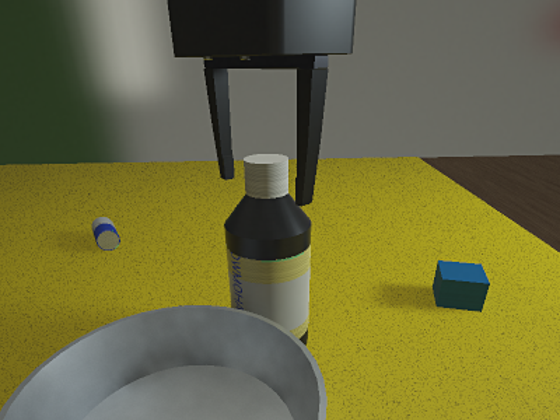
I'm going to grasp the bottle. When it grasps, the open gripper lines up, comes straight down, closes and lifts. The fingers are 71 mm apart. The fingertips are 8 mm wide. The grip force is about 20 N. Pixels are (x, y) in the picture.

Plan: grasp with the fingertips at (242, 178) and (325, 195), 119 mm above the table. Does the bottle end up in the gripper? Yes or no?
No
